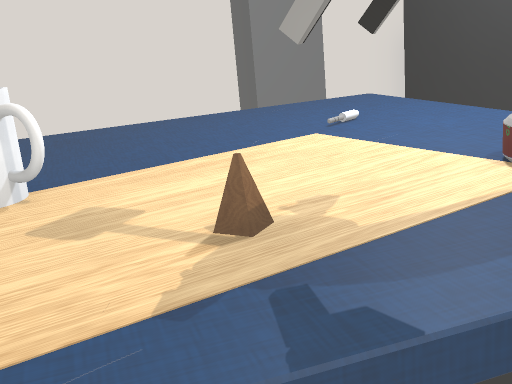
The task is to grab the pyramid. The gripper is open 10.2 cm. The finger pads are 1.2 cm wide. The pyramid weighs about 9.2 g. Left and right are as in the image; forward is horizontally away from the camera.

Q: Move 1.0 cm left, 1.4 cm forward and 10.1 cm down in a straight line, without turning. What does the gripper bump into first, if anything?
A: Nothing
